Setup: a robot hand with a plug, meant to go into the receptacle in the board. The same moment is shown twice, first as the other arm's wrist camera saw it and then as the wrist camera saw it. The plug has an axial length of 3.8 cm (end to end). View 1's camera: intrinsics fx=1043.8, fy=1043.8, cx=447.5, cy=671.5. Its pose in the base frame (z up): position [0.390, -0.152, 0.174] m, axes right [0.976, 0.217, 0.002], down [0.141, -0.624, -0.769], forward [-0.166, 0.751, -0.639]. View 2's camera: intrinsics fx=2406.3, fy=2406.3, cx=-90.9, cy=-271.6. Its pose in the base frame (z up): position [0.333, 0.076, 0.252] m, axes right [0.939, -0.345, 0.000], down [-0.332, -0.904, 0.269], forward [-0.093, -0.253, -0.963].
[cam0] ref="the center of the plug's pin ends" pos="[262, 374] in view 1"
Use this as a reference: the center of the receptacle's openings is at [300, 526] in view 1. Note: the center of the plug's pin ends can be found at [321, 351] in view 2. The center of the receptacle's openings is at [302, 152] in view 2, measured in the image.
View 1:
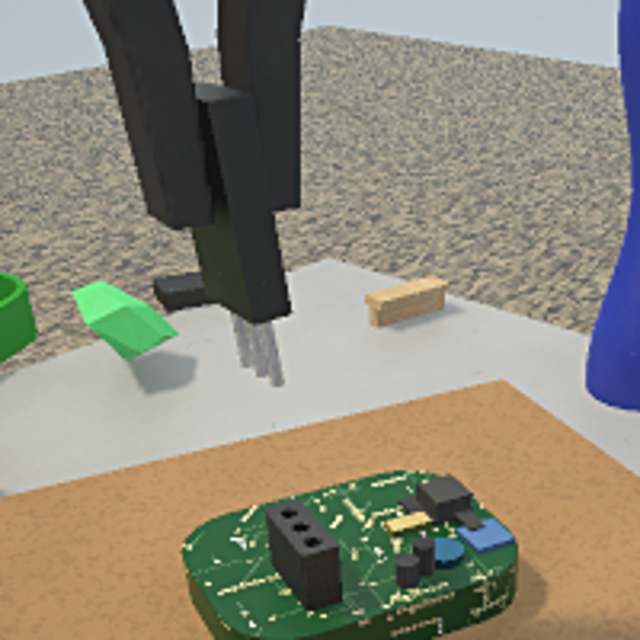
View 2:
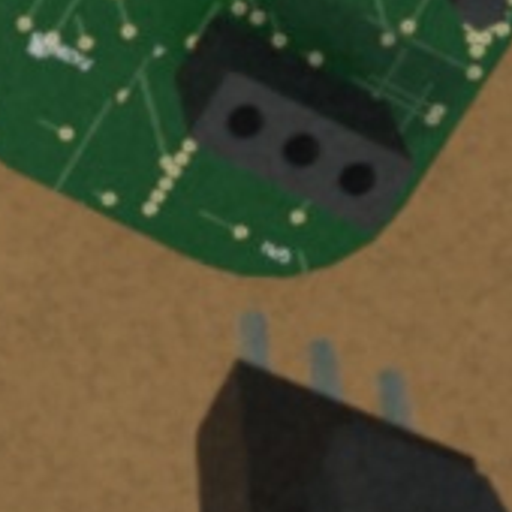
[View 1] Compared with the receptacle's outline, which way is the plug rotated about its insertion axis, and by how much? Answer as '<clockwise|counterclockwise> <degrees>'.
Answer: counterclockwise 5
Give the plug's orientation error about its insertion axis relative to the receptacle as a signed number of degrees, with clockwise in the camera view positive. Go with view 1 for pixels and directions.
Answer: -5°
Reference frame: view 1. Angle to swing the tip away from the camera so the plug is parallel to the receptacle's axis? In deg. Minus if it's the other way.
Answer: 2
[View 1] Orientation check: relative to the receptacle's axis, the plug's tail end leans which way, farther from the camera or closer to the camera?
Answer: farther
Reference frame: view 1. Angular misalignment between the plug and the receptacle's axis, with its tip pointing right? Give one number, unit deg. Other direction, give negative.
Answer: 5
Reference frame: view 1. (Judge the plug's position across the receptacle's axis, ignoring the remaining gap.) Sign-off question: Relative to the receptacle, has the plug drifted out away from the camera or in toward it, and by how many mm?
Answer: Out away from the camera, 0.6 mm
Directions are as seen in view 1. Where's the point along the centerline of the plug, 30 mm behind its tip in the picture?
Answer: [217, 159]
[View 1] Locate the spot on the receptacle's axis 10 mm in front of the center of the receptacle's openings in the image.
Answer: [295, 473]
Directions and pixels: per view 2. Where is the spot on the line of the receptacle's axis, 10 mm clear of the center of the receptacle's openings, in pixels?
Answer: [324, 212]
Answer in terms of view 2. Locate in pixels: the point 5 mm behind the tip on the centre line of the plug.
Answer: [327, 394]
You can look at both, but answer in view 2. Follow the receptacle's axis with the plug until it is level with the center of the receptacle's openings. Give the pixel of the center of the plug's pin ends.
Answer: [264, 173]
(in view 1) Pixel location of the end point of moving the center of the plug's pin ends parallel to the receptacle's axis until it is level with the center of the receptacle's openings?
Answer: [280, 526]
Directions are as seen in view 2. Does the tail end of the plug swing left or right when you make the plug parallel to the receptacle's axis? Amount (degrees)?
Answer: right, 5°
